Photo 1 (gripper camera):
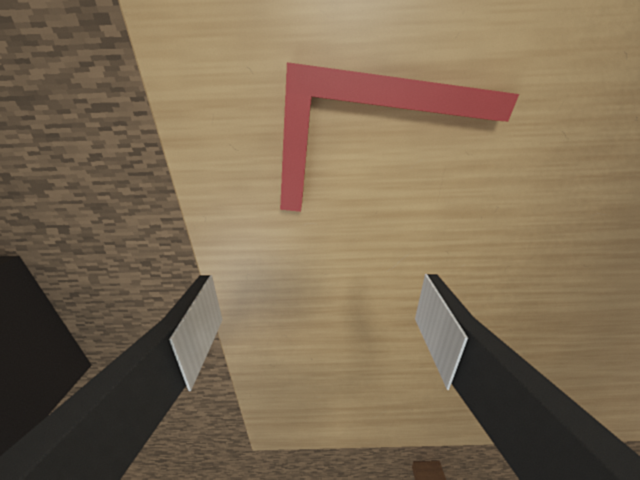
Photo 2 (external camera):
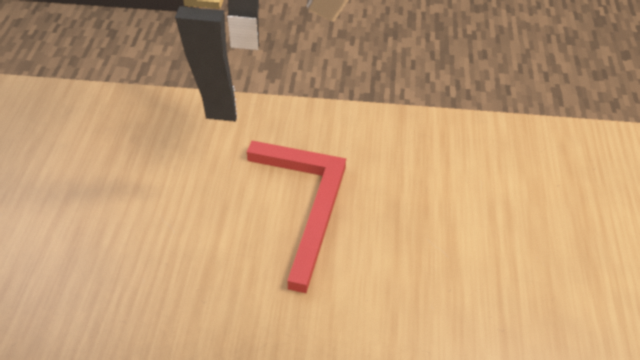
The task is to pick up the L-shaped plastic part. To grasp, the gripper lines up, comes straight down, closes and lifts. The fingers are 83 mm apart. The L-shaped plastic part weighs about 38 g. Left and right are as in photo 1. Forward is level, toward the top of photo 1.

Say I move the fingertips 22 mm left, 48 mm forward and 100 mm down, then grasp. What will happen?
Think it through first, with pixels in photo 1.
Open fingertips: [223, 143] and [348, 142]
Their height above the table: 8 mm
Way in: clear.
The fingers overlap it by 5 mm from their tips.
Width at the pads: 17 mm
Once gripped, the pads press on it head-on.
Weight: about 38 g
Center of mass: [360, 117], 45 mm horizontally from the middle of where it's gripped
The pads can hold that.
Answer: It's held firmly, and lifts cleanly.

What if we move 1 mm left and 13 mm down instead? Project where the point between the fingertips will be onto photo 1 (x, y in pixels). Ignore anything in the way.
[316, 279]

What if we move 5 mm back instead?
[318, 307]
